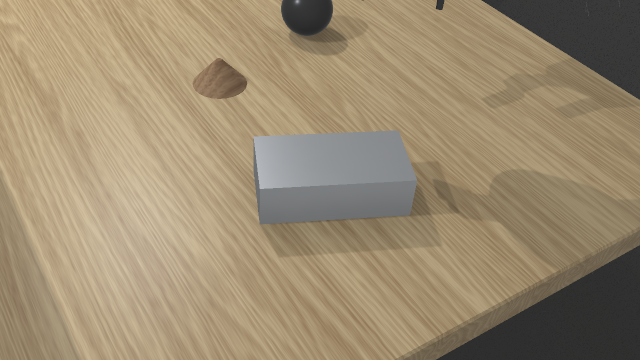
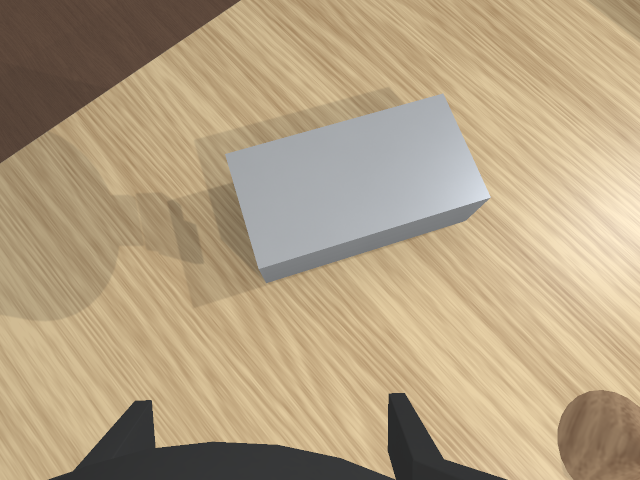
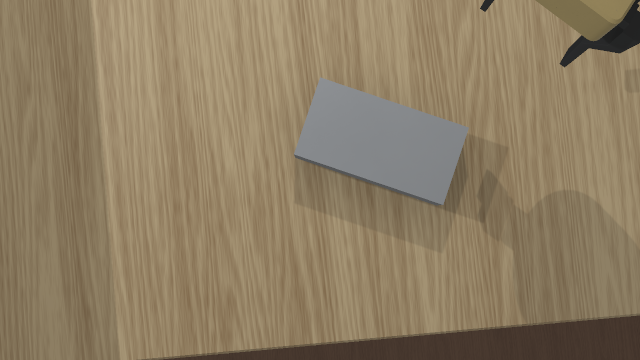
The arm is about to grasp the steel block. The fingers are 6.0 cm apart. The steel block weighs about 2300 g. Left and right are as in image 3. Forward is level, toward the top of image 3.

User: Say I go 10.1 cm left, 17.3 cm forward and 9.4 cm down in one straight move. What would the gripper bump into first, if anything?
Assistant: Nothing
